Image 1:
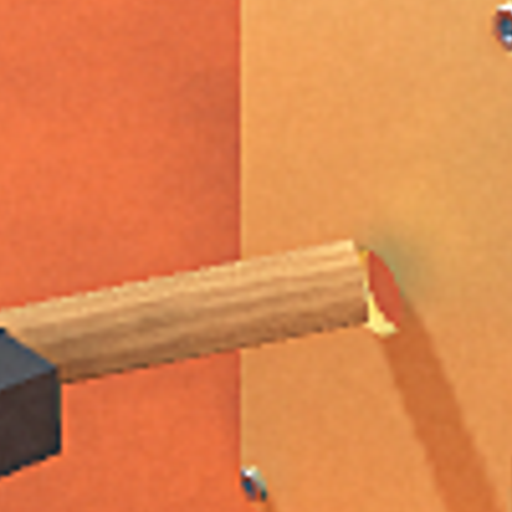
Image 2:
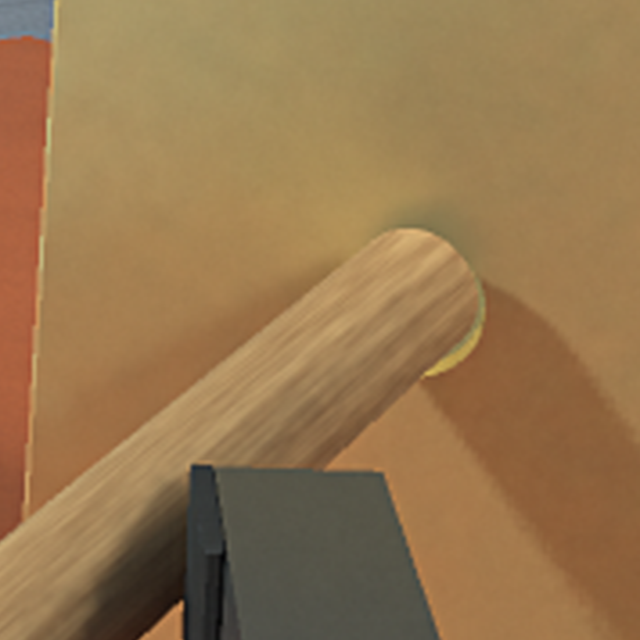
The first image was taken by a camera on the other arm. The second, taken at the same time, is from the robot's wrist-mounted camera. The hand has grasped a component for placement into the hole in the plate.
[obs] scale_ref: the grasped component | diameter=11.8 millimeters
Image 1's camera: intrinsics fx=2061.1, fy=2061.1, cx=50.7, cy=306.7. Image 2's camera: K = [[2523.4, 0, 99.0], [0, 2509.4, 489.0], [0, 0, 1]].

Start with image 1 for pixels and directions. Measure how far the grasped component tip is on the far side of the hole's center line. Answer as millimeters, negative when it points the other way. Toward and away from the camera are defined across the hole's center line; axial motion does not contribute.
-1

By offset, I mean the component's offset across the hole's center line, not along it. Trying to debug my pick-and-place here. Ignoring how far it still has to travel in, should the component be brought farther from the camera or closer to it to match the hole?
Farther

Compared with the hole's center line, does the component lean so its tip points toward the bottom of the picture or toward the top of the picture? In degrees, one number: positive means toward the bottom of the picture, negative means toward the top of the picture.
8

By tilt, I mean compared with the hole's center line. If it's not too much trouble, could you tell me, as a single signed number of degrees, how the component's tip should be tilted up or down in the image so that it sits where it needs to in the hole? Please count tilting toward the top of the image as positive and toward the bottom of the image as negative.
+8°

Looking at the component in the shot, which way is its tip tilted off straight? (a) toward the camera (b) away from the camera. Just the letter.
a

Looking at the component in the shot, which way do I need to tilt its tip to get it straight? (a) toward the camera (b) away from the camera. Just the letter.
b
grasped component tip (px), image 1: (358, 280)
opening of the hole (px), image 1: (373, 292)
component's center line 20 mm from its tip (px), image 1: (215, 310)
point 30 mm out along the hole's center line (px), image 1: (190, 356)
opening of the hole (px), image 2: (414, 310)
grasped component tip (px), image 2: (416, 291)
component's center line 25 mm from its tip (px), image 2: (285, 404)
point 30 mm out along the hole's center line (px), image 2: (414, 429)
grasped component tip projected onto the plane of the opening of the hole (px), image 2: (416, 282)
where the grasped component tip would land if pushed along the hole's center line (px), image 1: (373, 275)
